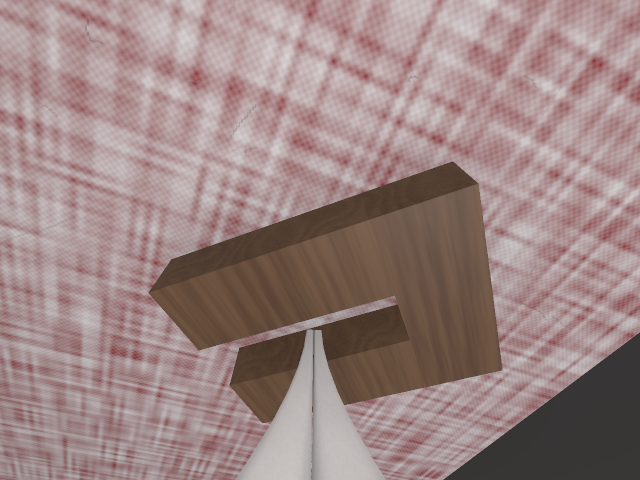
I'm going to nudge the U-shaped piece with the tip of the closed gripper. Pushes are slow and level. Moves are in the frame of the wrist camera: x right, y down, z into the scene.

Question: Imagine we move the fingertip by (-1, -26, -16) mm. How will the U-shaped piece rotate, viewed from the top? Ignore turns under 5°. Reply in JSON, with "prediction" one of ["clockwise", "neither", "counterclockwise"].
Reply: {"prediction": "clockwise"}
